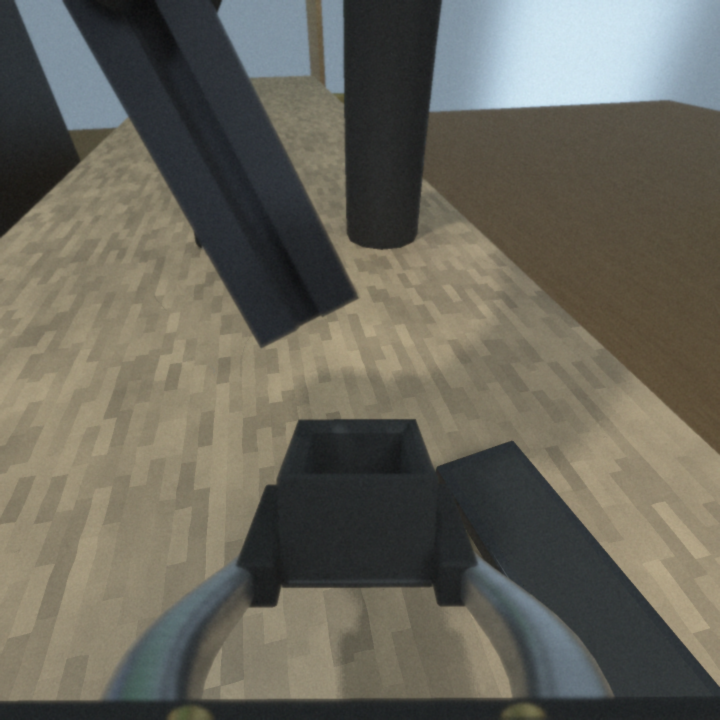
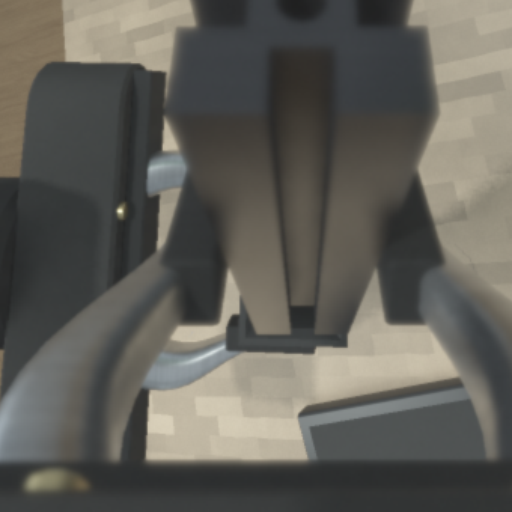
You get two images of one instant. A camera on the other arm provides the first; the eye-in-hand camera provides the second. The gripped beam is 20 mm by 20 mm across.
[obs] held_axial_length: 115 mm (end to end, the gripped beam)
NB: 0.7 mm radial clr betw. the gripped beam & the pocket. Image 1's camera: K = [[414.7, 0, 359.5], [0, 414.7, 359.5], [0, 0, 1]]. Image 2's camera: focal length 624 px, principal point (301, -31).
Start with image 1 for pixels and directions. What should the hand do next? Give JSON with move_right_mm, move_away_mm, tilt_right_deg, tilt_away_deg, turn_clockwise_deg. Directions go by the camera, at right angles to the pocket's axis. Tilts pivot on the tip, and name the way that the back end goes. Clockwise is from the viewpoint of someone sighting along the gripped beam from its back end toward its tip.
{"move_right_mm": 8.7, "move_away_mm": -3.0, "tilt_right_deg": 27, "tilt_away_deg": -2, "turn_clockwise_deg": 1}

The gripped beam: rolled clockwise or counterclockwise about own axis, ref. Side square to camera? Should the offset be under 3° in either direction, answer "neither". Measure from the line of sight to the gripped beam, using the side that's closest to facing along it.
clockwise

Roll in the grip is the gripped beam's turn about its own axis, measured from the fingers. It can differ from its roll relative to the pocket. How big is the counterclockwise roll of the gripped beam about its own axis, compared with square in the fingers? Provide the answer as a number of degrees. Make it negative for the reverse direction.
0
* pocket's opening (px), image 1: (357, 444)
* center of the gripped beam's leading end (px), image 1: (313, 317)
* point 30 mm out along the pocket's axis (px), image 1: (357, 303)
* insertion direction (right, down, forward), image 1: [0.00, 0.97, 0.23]
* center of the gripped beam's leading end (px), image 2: (302, 283)
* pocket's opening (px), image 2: (293, 287)
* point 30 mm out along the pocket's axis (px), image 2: (290, 331)
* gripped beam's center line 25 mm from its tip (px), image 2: (302, 258)
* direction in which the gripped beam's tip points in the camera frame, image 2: [0.00, 0.60, 0.80]
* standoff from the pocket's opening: 27 mm
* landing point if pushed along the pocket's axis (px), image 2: (303, 252)
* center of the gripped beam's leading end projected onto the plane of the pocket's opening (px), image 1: (316, 439)
